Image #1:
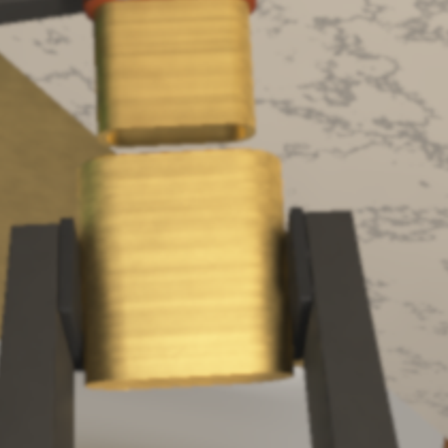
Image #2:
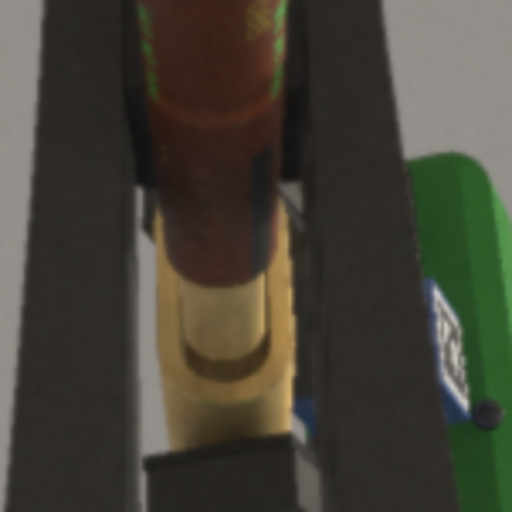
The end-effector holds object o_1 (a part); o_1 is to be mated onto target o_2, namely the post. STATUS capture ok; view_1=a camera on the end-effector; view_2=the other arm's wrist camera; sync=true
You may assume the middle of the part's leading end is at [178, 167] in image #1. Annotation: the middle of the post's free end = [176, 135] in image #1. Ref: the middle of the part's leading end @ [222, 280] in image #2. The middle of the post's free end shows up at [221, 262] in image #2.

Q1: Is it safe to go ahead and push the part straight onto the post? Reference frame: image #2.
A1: Yes. It's lined up and straight, so slide it straight on.
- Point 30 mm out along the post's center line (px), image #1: [187, 353]
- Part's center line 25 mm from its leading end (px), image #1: [188, 349]
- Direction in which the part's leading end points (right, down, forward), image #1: [-0.05, -0.99, 0.12]
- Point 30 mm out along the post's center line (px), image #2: [225, 376]
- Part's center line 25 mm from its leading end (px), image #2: [226, 373]
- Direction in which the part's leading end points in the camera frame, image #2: [-0.02, -0.49, -0.87]
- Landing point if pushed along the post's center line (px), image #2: [222, 261]
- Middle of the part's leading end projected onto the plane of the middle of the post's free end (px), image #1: [177, 135]
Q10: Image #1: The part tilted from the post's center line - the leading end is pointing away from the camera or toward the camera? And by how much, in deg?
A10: 0°
